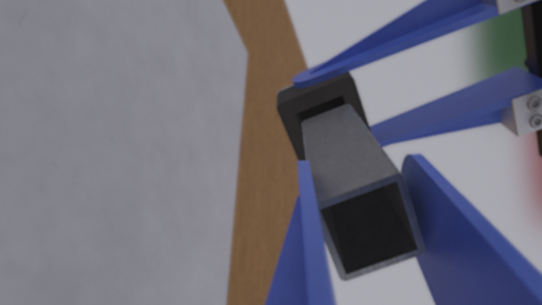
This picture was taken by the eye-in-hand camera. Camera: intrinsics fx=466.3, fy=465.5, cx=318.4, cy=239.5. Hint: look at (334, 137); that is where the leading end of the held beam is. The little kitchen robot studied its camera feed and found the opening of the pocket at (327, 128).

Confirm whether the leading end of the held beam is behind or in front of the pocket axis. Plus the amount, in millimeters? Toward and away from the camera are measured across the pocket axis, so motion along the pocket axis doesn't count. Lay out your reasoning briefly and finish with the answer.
Tip at (334, 137), pocket at (327, 128)
Gap along the axis ≈ 17.5 mm
Pushed straight in, it lands at (329, 123)
Its miss has a component of 3.5 px toward the viewer
Scale that way ≈ 2.34 px/mm
Offset = 3.5 / 2.34 = 1.5 mm
Final answer: 1.5 mm in front
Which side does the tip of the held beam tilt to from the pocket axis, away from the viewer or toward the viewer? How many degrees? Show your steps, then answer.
If it were straight, the held beam would be seen about 19° from end-on
It's seen about 14° from end-on
Its rear end leans 19 - 14 = 5° toward the viewer, so its tip points away from the viewer
Final answer: 5 degrees away
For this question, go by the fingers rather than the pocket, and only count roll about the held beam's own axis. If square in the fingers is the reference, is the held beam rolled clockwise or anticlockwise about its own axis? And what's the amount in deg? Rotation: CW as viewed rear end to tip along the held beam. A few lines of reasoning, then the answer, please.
Across its tip, its midline runs from (309, 146) to (358, 127)
Square in the fingers, that would run from (308, 138) to (360, 135)
So it's rolled about 18° anticlockwise
Final answer: 18 degrees anticlockwise
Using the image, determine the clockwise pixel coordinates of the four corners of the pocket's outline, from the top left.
(295, 114), (343, 95), (358, 141), (313, 158)
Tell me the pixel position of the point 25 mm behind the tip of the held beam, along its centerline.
(340, 154)
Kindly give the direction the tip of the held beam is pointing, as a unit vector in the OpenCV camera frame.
[-0.06, -0.43, 0.90]
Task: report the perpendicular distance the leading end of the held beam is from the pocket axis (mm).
2.0
